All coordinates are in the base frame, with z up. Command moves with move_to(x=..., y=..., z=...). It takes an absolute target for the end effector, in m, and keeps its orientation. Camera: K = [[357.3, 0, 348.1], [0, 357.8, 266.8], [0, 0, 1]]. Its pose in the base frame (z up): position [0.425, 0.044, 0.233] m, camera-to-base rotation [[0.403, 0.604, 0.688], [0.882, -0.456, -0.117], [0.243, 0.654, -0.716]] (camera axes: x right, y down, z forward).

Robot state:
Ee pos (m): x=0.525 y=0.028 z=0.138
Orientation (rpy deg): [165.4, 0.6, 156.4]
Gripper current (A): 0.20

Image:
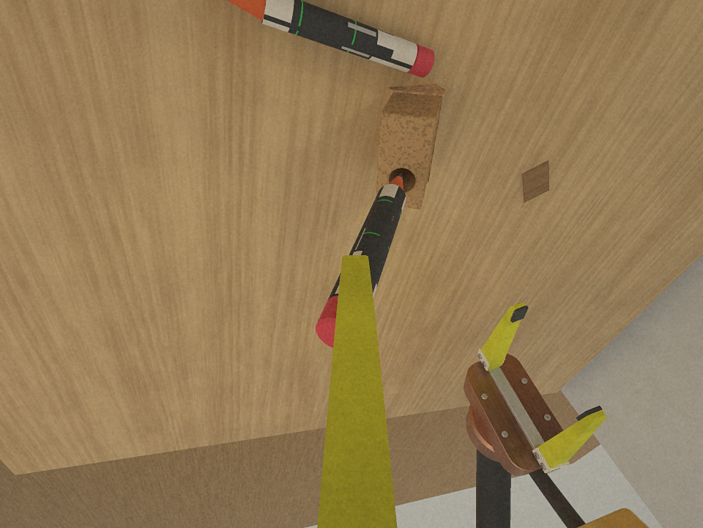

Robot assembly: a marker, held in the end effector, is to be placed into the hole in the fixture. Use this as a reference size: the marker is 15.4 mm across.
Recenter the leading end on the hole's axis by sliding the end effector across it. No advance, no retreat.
move_to(x=0.531, y=0.026, z=0.138)
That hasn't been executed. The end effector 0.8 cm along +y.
move_to(x=0.525, y=0.036, z=0.138)
